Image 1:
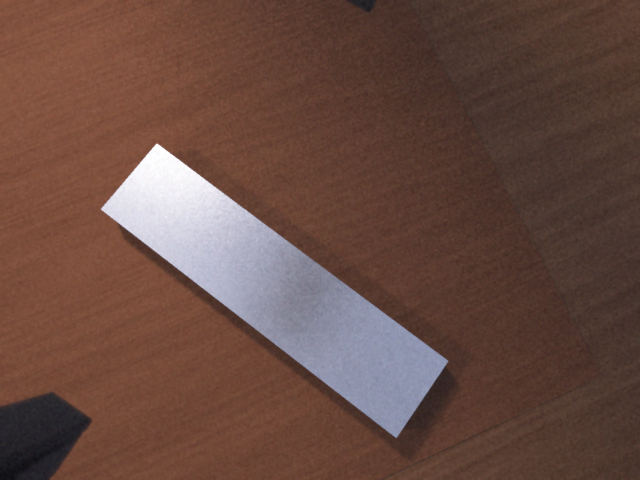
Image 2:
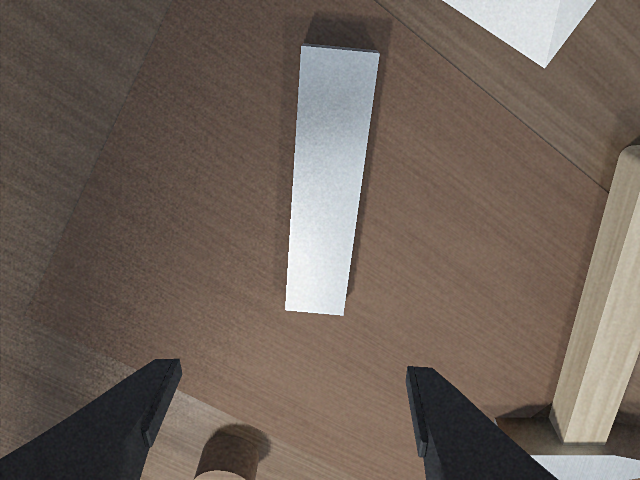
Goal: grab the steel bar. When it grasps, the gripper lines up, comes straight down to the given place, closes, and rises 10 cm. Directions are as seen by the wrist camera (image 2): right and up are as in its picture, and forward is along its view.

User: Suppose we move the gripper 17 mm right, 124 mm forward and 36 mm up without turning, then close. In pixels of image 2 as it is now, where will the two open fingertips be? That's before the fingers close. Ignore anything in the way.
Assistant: [284, 235] and [394, 237]

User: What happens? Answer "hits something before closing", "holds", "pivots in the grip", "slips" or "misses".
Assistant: holds

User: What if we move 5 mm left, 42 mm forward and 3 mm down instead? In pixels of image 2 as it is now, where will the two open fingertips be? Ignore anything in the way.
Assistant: [202, 342] and [368, 347]

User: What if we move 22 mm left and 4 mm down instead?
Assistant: [99, 382] and [322, 390]
